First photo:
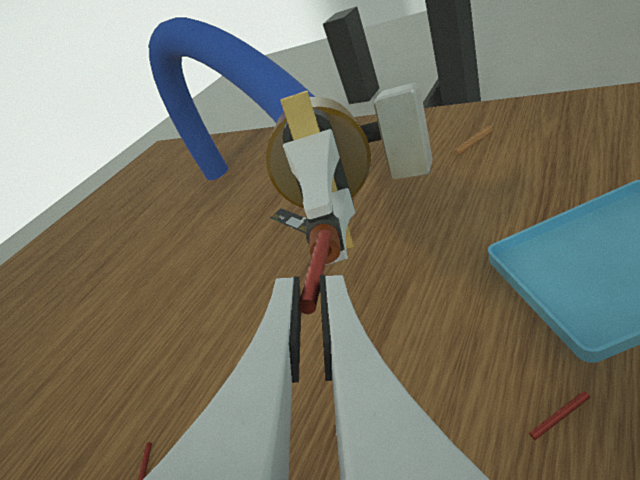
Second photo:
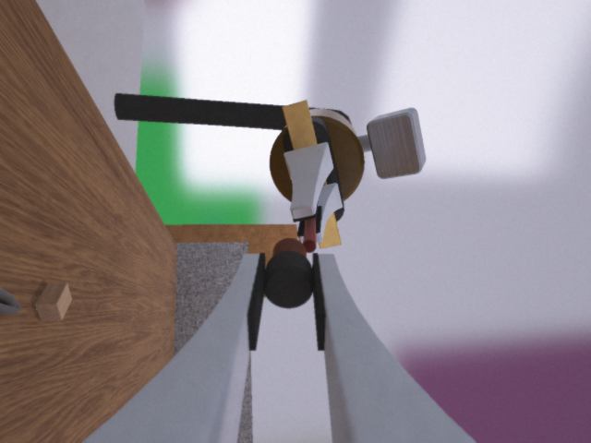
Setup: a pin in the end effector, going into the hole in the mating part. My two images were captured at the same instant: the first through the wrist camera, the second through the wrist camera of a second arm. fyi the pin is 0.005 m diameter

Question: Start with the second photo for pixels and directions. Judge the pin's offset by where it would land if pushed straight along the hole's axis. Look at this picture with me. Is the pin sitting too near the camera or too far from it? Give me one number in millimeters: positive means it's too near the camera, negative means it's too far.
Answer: +1.7 mm
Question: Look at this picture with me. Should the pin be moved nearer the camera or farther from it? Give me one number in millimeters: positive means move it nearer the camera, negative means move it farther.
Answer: -1.7 mm
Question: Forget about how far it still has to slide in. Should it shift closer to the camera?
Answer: No
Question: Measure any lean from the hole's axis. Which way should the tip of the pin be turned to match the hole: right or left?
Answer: Right
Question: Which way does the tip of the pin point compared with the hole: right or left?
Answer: Left
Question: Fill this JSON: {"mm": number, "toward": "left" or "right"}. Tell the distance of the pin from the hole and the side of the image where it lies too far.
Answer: {"mm": 7.1, "toward": "right"}
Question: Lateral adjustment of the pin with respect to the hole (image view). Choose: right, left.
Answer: Left
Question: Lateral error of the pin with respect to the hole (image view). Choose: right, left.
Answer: Right
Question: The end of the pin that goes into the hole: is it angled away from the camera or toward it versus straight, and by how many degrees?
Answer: Toward the camera, 8°
